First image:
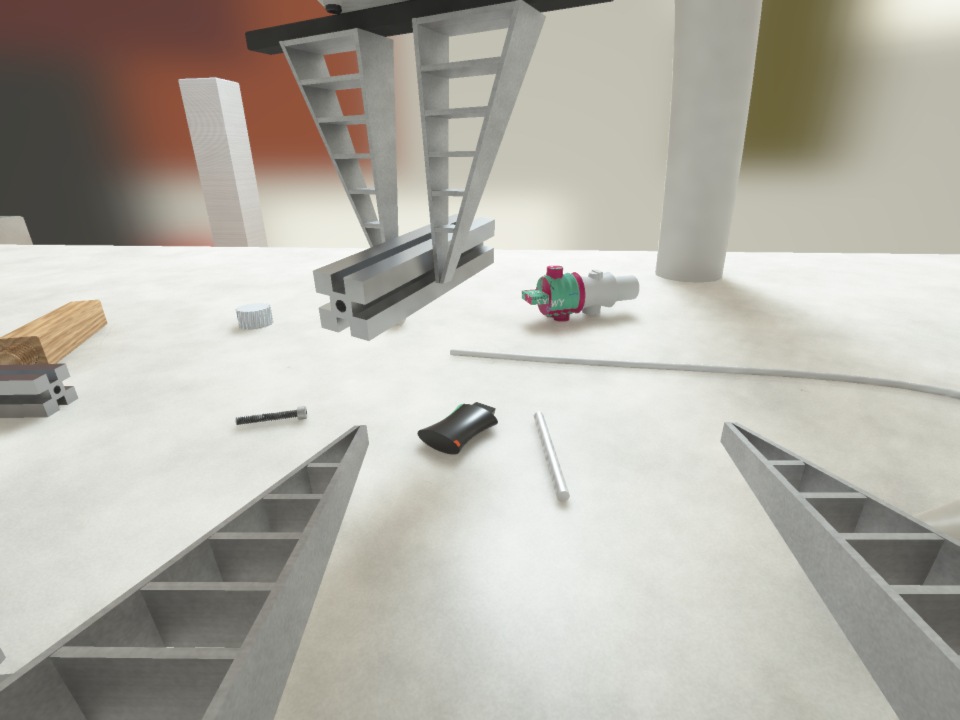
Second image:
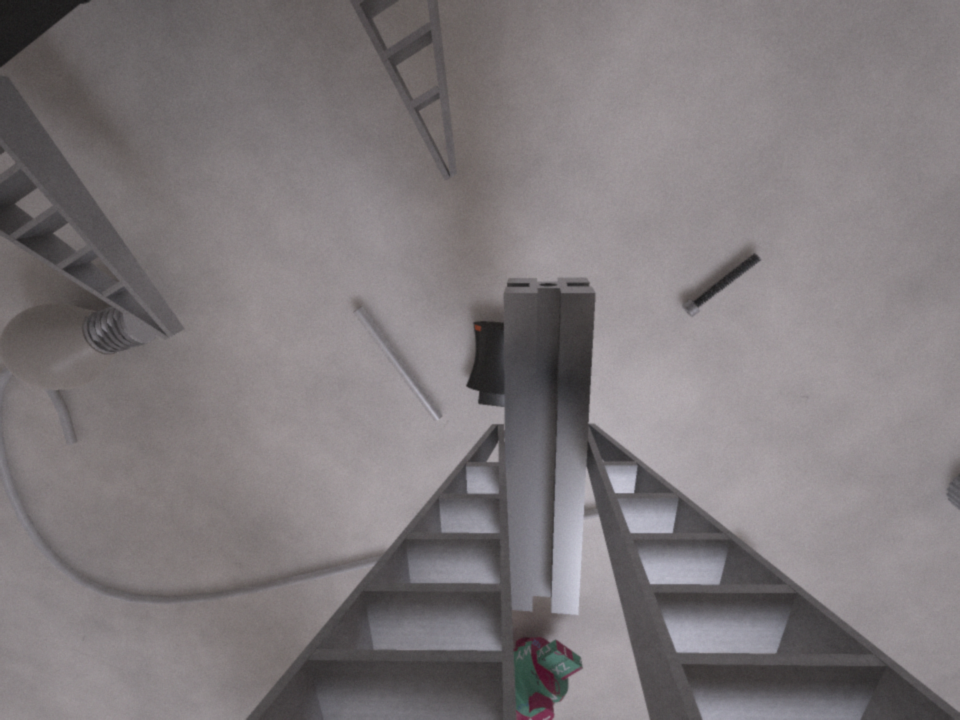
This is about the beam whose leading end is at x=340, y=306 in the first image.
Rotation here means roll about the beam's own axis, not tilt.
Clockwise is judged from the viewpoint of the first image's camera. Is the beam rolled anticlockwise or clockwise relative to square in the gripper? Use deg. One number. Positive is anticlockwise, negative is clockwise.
-4.8
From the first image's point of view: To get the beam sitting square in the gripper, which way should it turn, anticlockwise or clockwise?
anticlockwise
